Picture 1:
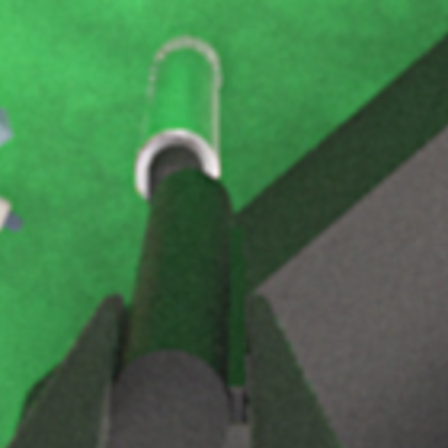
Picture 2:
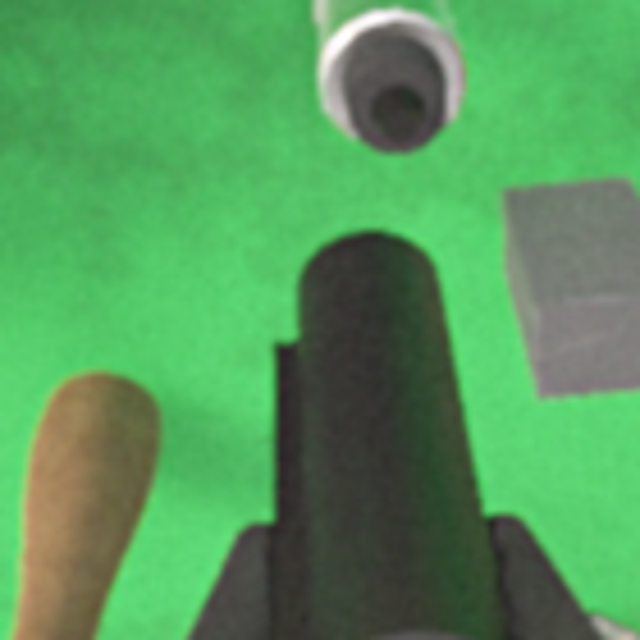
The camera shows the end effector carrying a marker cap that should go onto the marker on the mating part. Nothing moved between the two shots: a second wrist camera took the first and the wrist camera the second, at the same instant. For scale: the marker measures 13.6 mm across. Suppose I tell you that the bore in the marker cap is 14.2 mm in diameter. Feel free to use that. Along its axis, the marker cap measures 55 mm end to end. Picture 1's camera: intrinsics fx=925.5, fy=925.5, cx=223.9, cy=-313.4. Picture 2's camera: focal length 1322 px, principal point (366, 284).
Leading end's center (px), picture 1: (191, 211)
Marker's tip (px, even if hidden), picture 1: (172, 207)
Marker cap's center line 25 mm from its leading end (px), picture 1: (182, 285)
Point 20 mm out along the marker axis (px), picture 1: (166, 266)
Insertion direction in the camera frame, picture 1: [0.00, 0.00, 1.00]
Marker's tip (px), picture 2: (400, 127)
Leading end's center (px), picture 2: (368, 289)
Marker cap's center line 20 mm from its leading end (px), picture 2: (381, 407)
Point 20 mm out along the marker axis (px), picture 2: (412, 203)
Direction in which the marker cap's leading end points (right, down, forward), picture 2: [-0.06, -0.56, 0.82]
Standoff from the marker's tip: 19.8 mm
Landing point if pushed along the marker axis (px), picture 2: (362, 207)
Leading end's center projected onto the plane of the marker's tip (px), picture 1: (194, 157)

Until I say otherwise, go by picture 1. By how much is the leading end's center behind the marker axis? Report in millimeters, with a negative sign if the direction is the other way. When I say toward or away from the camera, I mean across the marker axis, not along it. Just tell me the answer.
-10.7

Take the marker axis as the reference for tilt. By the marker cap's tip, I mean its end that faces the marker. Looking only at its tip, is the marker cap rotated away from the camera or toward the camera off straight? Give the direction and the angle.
Away from the camera, 4°

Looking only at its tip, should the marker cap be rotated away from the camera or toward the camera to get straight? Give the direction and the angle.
Toward the camera, 4°

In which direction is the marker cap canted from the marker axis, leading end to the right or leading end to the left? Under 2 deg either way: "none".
none

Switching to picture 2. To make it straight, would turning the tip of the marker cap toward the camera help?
No

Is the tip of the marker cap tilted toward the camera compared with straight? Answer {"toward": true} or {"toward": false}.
{"toward": true}
